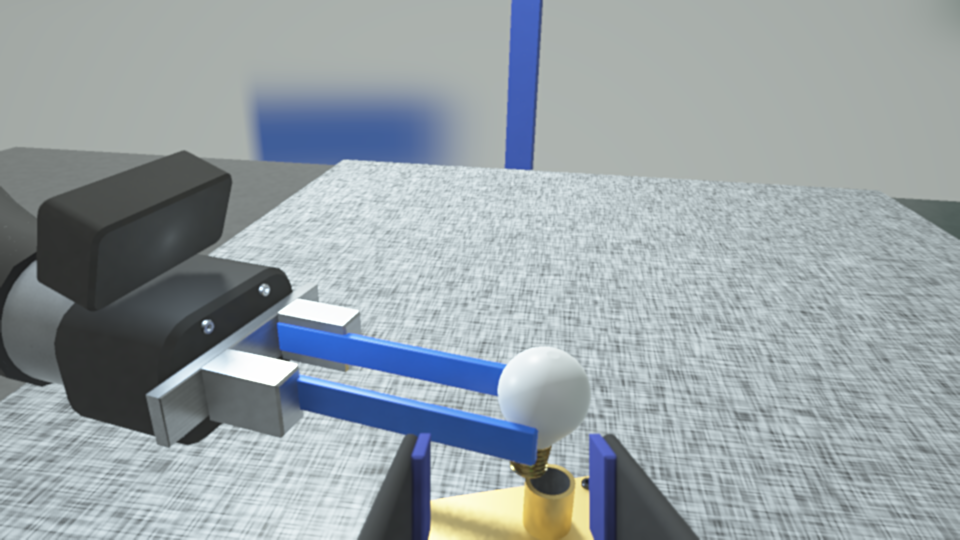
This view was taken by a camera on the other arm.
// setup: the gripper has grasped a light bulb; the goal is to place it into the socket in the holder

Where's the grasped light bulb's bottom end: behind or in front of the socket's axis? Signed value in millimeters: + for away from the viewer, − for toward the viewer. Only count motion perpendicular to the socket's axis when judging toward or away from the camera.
4.2

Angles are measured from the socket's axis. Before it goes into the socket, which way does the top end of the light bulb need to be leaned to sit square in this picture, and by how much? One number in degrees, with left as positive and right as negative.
7°

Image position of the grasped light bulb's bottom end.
(527, 466)

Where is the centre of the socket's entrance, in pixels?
(550, 480)

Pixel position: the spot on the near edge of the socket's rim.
(549, 495)

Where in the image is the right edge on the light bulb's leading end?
(545, 470)

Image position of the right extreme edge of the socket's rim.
(570, 483)

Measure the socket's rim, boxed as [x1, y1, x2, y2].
[530, 467, 570, 495]

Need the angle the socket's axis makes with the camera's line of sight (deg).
49

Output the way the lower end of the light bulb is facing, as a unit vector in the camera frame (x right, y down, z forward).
[-0.15, 0.90, 0.41]

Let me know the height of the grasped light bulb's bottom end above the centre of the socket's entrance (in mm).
1.8

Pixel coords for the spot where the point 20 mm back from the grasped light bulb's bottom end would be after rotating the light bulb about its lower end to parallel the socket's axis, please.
(530, 420)

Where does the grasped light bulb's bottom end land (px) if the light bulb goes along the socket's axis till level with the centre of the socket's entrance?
(527, 470)

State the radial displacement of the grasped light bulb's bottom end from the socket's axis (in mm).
9.5
